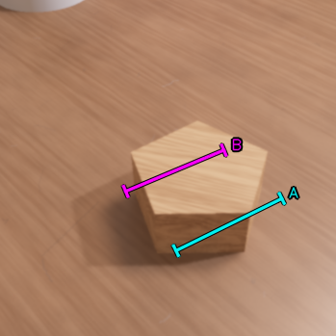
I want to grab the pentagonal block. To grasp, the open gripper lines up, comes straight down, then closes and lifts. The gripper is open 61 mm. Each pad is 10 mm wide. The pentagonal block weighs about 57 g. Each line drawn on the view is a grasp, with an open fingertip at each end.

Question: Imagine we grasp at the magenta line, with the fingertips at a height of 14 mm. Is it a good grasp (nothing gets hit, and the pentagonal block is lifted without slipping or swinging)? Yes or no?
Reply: Yes
